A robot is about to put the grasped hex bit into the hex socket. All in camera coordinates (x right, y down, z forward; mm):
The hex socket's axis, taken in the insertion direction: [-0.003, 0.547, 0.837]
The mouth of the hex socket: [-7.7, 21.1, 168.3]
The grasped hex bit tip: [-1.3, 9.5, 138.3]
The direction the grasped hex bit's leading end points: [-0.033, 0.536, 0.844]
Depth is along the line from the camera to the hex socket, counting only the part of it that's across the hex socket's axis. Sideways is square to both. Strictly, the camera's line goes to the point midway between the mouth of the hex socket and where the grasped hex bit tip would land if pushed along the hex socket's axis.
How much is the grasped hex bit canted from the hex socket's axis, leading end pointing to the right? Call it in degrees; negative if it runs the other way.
-2
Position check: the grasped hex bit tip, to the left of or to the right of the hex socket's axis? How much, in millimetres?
right, 5.8 mm
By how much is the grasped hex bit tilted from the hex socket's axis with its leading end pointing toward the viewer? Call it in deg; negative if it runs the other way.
-1
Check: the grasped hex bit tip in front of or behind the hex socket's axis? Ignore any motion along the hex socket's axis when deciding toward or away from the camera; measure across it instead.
in front
